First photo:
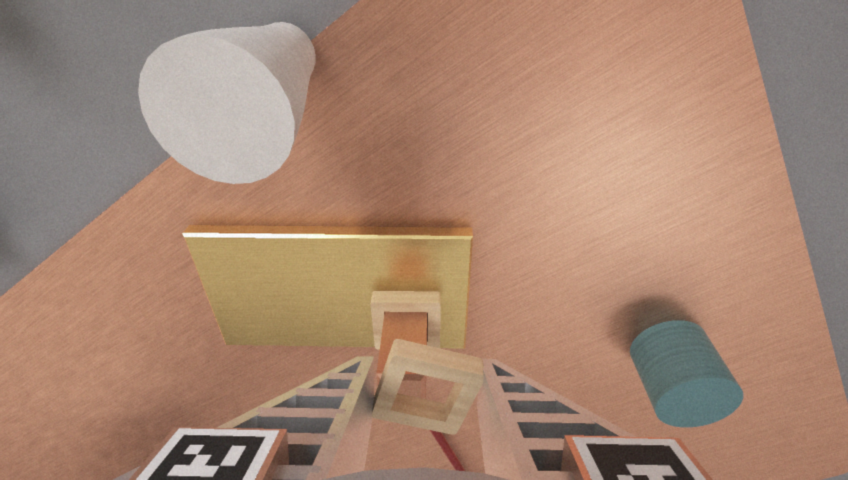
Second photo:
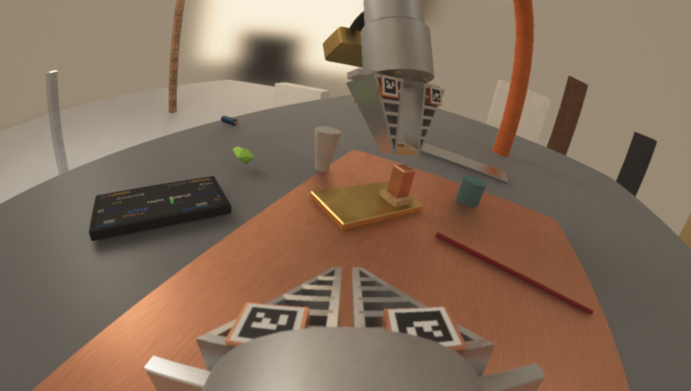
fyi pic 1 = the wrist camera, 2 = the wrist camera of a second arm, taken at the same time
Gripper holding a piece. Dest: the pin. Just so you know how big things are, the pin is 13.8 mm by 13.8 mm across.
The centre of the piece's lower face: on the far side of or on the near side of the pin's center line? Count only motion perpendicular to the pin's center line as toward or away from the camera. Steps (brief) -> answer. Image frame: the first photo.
The first photo: leading end at (426, 379), pin at (401, 392)
The second photo: leading end at (400, 151), pin at (404, 167)
Let g be the gap along the axis, d the offset away from the first photo's camera, and s the offset to the right in the first photo
s ≈ 6.6 mm
In the first photo it looks -3.6 mm out along the axis: 0.81 g + 0.58 d - 0.02 s = -3.6
In the second photo it looks 12.4 mm out along the axis: 0.95 g - 0.22 d + 0.24 s = 12.4
Solving: g = 7.6 mm, d = -16.5 mm
So: Near side
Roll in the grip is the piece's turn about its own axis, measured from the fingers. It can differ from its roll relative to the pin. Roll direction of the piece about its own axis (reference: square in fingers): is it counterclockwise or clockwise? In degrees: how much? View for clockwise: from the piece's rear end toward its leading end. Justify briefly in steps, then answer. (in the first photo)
Across its leading end, its midline runs from (383, 369) to (468, 388)
Square in the fingers, that would run from (382, 378) to (471, 380)
So it's rolled about 16° clockwise
So: Clockwise, 16°
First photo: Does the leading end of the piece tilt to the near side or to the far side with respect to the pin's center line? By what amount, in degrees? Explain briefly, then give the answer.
If it were straight, the piece would be seen about 53° from end-on
It's seen about 48° from end-on
Its rear end leans 53 - 48 = 5° to the near side, so its leading end points to the far side
So: Far side, 5°
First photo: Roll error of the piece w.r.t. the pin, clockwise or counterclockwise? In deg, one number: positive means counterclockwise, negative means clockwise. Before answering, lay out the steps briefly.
Across its leading end, its midline runs from (383, 369) to (468, 388)
Matched to the pin, that would run from (382, 378) to (471, 379)
So it's rolled about 17° clockwise
So: -17
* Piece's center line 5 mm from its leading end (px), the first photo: (426, 395)
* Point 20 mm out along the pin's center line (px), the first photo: (396, 460)
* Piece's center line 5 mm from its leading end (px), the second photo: (401, 146)
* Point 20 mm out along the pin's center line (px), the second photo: (410, 145)
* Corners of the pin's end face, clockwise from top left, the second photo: (395, 165), (404, 164), (413, 169), (404, 170)
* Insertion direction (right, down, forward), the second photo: [-0.18, 0.87, 0.46]
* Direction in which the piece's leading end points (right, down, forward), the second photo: [-0.13, 0.91, 0.39]
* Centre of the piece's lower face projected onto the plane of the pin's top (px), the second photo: (398, 159)
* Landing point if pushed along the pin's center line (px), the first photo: (427, 355)
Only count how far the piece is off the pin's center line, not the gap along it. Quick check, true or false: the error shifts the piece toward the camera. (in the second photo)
False
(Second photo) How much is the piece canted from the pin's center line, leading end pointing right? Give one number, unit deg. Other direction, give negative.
+4
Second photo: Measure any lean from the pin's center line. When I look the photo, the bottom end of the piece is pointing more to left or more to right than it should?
right
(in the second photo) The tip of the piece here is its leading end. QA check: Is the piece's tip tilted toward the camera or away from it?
The tip is tilted 4° toward the camera.
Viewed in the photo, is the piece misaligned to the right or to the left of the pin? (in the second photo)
Left
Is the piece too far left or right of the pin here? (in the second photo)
left
